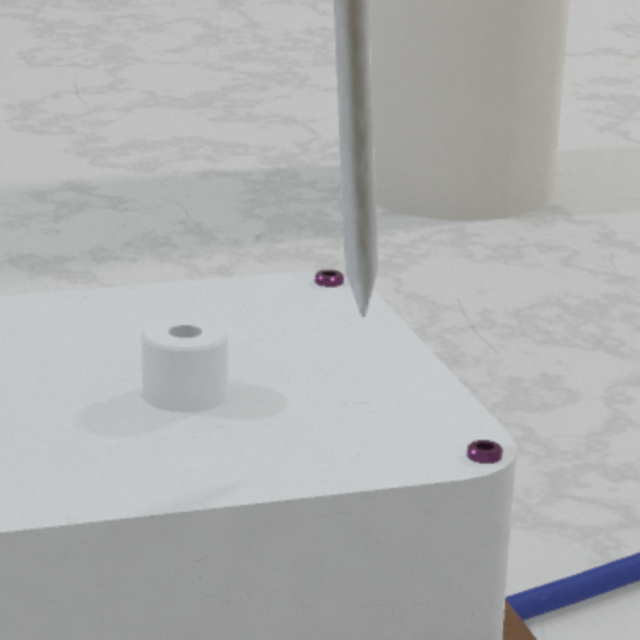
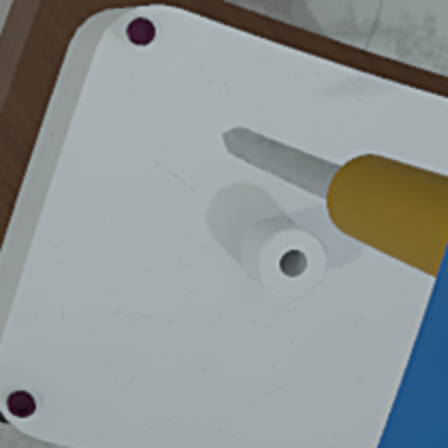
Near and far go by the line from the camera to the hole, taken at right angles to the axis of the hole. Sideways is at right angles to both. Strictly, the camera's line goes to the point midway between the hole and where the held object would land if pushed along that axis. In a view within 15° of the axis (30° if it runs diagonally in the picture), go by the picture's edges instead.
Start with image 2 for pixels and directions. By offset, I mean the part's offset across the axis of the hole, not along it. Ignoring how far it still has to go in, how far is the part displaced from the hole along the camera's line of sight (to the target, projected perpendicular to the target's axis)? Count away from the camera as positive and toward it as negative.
-21.3 mm
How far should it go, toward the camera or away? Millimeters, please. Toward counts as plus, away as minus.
-21.3 mm
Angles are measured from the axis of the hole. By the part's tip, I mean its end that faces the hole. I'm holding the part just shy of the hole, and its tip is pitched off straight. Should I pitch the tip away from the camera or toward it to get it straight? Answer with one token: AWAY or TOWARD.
AWAY
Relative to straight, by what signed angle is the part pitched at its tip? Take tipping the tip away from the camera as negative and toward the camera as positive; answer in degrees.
+4°
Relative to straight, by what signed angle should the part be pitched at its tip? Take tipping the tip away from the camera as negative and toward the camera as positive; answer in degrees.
-4°
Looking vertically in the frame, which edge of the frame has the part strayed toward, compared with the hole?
The top edge
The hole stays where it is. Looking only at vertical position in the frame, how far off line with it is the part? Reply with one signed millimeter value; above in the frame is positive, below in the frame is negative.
+12.1 mm
